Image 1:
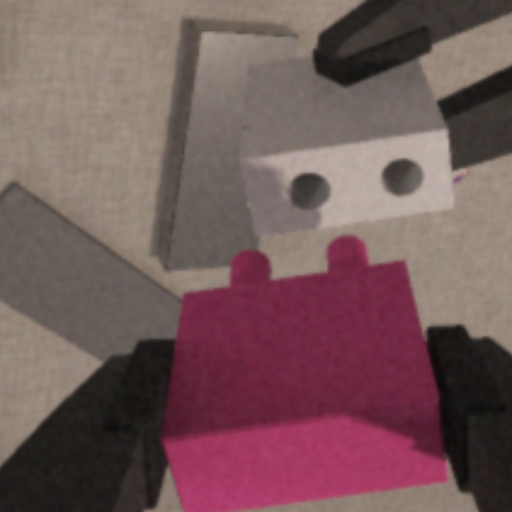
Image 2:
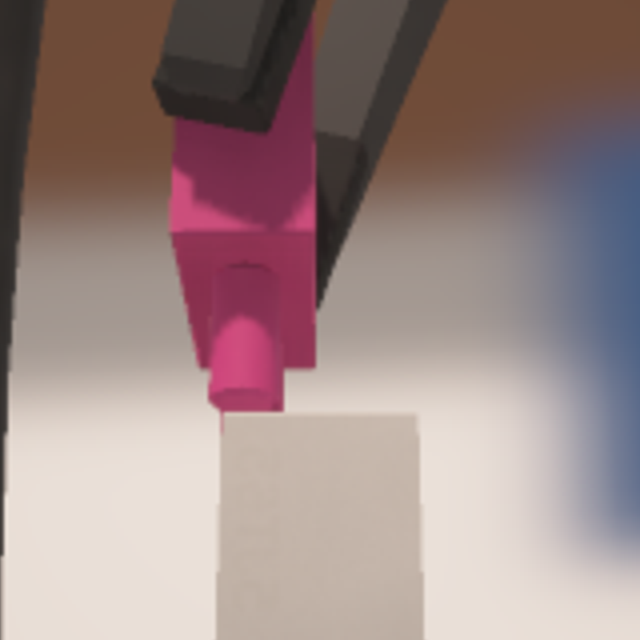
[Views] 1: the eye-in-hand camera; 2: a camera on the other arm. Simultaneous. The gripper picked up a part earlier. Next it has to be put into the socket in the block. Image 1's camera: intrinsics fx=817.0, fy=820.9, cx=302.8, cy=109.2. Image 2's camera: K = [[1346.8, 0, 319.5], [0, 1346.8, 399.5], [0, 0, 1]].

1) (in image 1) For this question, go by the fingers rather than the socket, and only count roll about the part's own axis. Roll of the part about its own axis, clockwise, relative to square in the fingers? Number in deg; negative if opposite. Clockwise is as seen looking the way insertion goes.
-7
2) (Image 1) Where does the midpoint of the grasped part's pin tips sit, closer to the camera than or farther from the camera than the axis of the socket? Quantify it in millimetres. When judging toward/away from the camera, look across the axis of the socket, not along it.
8.0 mm farther
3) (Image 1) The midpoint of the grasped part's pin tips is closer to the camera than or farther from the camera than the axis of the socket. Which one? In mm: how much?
8.0 mm farther
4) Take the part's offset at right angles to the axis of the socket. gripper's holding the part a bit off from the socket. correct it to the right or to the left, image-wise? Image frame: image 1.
to the right
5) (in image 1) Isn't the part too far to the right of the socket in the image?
No
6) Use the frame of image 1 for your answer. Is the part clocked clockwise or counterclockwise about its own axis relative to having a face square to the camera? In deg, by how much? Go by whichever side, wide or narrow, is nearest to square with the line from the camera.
7 deg counterclockwise
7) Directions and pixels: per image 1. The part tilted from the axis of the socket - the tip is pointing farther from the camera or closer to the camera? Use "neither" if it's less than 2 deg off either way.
neither
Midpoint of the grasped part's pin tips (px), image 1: (298, 257)
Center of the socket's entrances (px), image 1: (355, 184)
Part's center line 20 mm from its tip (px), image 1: (302, 337)
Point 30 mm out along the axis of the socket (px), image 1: (372, 292)
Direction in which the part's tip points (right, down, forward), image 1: [-0.03, -0.42, 0.91]
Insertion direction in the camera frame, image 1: [-0.02, -0.42, 0.91]
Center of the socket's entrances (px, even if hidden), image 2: (318, 478)
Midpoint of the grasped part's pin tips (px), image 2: (247, 434)
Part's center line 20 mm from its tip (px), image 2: (251, 261)
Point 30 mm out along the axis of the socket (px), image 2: (318, 196)
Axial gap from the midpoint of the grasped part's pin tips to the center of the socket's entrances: 8.5 mm
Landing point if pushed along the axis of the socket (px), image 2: (246, 514)
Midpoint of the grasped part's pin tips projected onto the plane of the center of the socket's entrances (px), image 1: (297, 229)
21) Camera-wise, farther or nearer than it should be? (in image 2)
Farther
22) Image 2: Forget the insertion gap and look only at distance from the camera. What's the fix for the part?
Move it toward the camera.
